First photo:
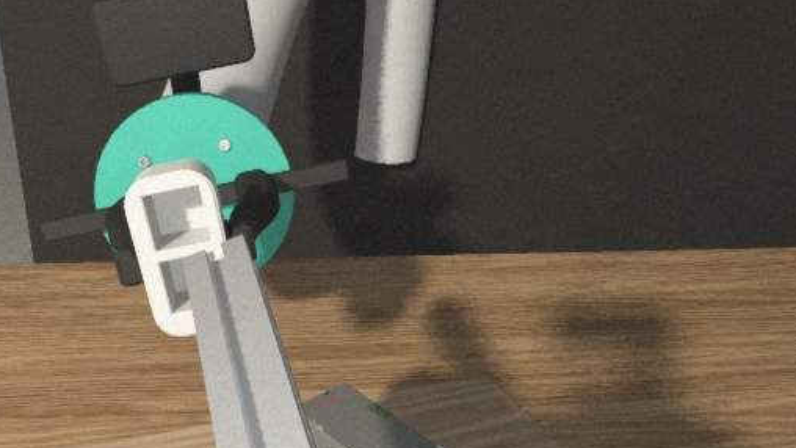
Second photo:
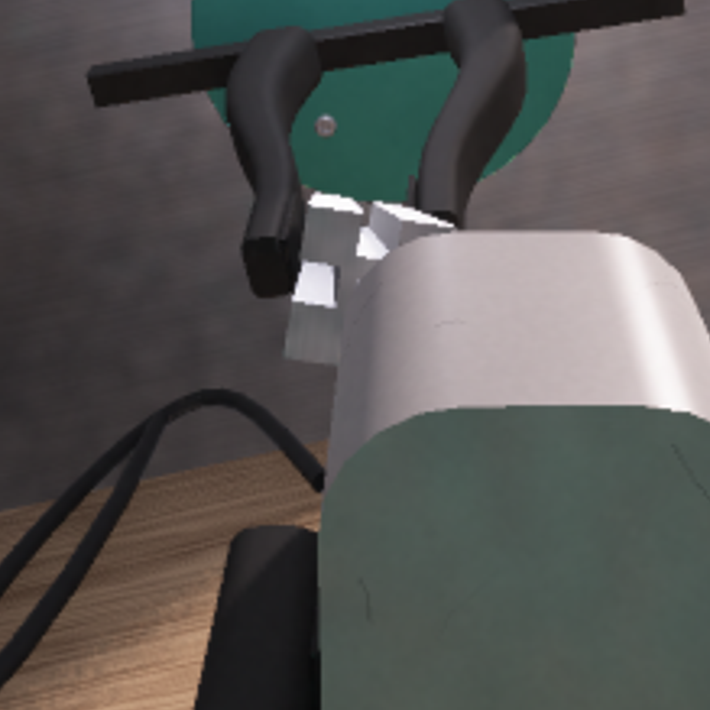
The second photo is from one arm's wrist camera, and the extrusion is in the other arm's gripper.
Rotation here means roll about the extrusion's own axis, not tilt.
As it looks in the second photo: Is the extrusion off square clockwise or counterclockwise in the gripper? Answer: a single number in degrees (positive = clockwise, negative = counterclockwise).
17.6

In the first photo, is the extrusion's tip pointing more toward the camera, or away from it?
away

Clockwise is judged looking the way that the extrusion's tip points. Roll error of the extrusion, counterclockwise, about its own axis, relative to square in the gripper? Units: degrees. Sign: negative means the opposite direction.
17.6

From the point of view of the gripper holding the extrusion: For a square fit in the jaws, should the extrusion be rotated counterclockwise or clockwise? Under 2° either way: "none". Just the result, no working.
clockwise

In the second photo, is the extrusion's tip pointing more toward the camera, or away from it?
toward

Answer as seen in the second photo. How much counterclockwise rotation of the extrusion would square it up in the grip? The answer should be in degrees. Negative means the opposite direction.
17.6
